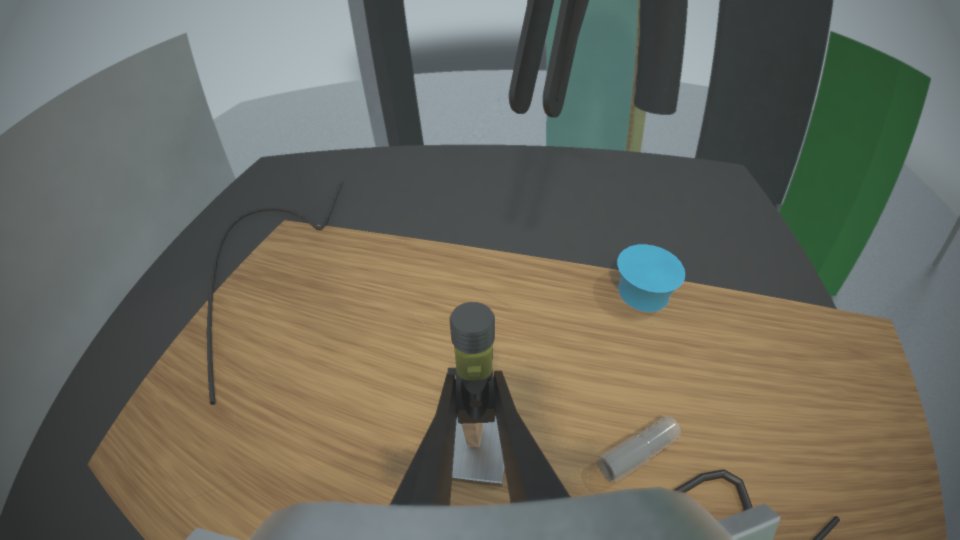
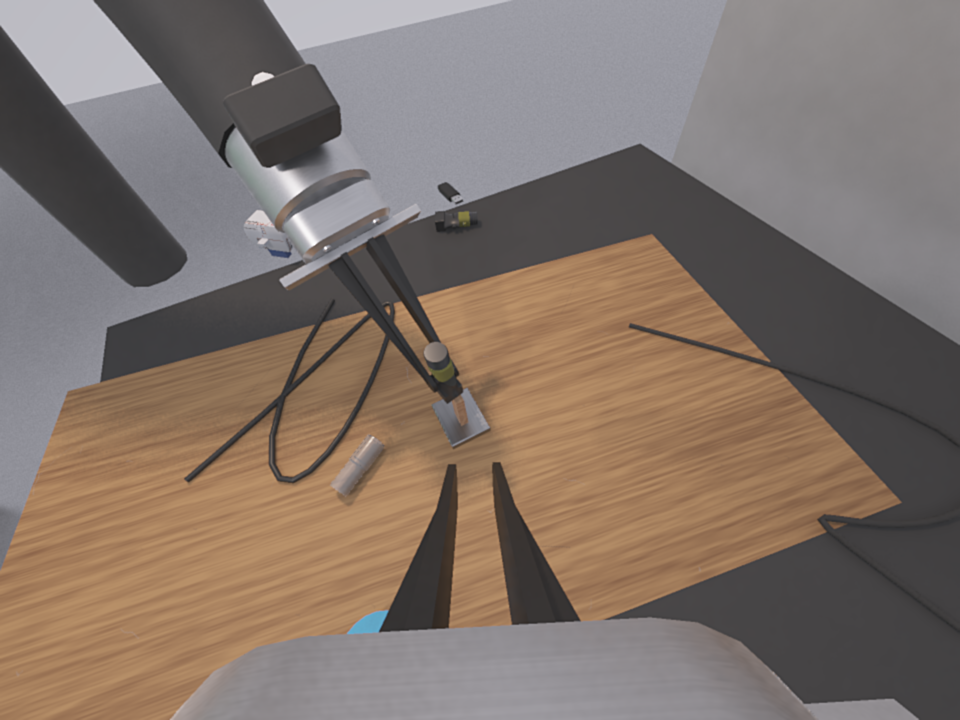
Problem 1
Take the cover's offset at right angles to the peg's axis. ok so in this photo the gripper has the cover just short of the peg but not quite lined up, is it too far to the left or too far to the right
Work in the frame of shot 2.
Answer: too far to the left
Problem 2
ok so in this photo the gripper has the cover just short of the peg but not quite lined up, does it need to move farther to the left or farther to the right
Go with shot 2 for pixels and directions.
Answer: farther to the right
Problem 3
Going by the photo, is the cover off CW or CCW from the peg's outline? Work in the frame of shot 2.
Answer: It's off 11.0° CCW.
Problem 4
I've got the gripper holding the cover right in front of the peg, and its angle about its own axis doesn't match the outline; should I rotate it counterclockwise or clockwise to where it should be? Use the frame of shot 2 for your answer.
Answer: Rotate it 11.0° clockwise.
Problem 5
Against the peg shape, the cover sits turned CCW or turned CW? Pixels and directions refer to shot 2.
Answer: CCW
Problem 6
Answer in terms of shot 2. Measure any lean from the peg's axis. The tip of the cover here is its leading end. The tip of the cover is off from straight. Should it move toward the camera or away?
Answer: toward
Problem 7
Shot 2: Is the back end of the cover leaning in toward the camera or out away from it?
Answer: toward
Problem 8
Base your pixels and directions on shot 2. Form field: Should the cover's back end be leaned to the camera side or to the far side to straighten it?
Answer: The back end should be leaned 5.2° to the far side.
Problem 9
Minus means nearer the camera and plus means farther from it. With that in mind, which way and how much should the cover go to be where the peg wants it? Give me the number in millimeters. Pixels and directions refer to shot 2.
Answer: -2.6 mm
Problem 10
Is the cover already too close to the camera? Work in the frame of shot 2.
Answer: No
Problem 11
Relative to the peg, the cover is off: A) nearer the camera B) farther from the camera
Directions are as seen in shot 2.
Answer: B
